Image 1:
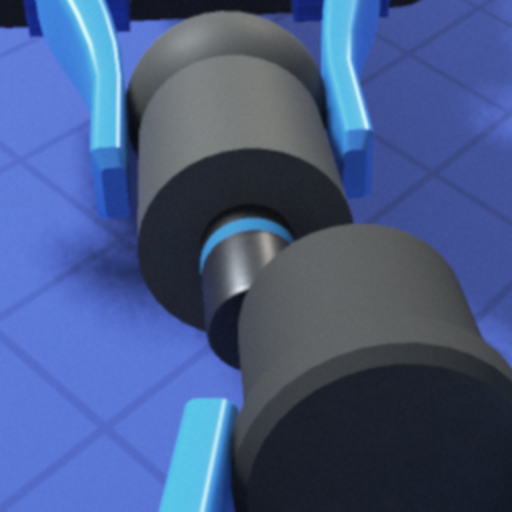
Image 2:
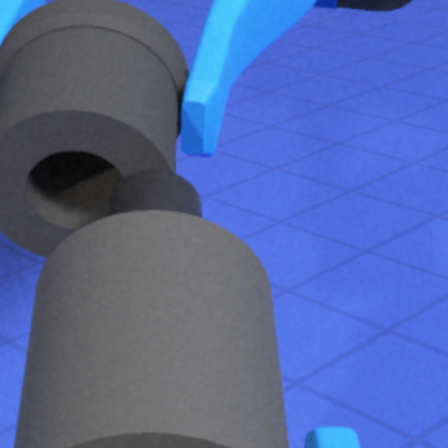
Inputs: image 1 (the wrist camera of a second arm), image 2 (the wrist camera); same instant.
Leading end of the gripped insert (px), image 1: x=260, y=330
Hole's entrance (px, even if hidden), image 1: x=353, y=325
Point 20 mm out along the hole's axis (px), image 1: x=330, y=231
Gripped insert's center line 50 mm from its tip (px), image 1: x=229, y=123
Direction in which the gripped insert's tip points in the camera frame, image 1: [0.18, 0.40, -0.90]
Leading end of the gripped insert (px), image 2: x=155, y=205
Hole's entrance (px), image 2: x=76, y=190
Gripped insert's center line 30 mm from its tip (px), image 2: x=152, y=400
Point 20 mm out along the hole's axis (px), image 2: x=59, y=313
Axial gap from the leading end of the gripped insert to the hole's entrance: 1 mm
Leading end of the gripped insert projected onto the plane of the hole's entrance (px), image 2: x=155, y=197
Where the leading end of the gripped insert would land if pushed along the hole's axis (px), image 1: x=261, y=338
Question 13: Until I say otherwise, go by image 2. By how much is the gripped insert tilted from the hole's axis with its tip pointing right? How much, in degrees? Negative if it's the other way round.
-1
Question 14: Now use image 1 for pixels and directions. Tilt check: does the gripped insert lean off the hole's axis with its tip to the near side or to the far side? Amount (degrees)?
Far side, 2°
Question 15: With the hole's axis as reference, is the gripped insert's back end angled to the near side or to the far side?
Near side
